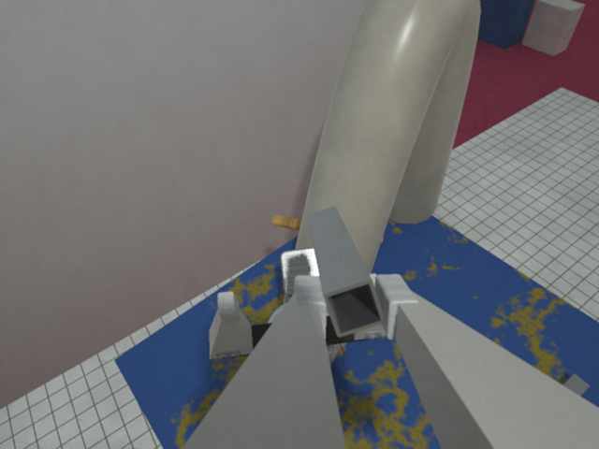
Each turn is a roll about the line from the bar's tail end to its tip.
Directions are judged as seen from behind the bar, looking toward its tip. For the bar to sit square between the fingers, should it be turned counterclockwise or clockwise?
clockwise

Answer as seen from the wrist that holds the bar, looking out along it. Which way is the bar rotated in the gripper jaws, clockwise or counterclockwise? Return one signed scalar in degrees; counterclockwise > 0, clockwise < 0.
+19

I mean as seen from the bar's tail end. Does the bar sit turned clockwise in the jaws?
no
